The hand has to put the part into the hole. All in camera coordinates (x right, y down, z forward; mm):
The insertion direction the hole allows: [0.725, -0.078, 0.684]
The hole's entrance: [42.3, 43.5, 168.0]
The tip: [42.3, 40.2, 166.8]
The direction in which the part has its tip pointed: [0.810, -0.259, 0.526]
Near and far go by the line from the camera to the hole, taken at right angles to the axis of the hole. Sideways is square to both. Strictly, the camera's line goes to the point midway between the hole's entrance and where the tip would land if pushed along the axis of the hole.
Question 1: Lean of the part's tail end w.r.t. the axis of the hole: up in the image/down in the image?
down
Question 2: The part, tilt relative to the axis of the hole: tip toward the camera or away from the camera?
toward
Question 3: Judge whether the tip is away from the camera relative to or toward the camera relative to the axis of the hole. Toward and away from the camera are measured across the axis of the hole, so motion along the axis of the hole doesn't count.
toward
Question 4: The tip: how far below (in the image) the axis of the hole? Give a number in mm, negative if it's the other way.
-2.5
